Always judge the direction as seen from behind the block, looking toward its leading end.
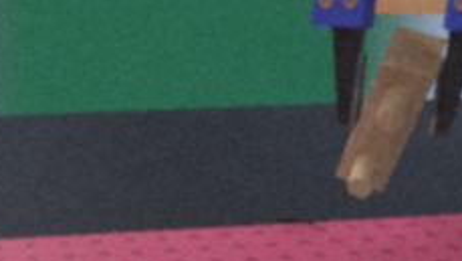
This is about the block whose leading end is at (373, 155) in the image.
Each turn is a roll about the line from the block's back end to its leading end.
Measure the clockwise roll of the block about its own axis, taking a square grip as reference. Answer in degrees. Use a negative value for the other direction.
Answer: -16
